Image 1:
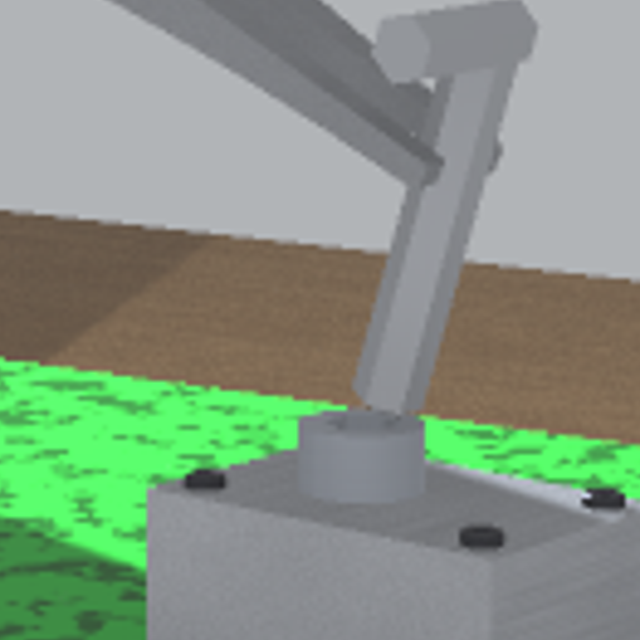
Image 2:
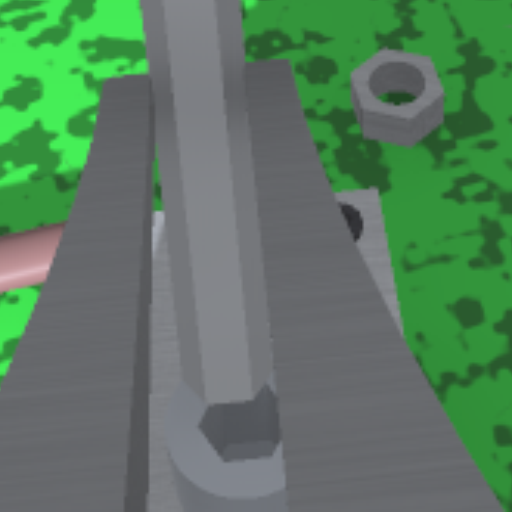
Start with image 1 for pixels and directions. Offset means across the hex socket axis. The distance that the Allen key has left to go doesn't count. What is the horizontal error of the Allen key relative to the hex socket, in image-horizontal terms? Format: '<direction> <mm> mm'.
right 3 mm
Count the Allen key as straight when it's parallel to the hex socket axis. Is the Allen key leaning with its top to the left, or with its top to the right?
Top to the right
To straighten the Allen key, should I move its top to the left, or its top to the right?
Top to the left
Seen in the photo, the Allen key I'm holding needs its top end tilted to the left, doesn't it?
Yes
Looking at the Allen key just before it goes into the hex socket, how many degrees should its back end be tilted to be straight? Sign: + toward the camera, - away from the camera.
-12°
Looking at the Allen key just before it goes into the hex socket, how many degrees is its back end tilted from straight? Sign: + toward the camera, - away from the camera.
+12°
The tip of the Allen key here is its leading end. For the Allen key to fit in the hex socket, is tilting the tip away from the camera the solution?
No
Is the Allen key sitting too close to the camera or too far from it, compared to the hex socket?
Too close
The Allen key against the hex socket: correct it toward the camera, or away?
away
